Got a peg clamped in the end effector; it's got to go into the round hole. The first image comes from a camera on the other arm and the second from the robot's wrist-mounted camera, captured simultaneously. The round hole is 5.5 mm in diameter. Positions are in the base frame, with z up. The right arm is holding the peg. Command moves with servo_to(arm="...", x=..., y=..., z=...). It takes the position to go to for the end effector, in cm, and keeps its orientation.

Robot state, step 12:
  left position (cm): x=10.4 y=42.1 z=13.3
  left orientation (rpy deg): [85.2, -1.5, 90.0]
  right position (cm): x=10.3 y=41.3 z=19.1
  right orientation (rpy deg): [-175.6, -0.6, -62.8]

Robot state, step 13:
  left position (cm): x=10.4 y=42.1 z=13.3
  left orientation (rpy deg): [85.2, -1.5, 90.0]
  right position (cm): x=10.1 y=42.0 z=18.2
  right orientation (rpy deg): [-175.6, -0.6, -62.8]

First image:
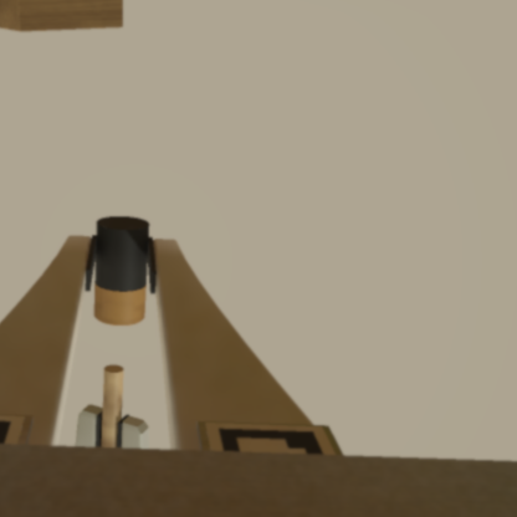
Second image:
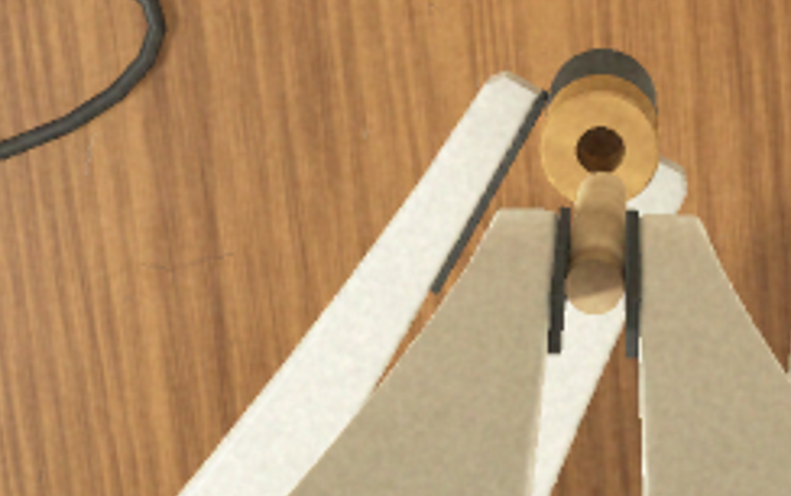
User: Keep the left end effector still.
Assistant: servo_to(arm="left", x=10.4, y=42.1, z=13.3)
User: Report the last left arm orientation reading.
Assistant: [85.2, -1.5, 90.0]
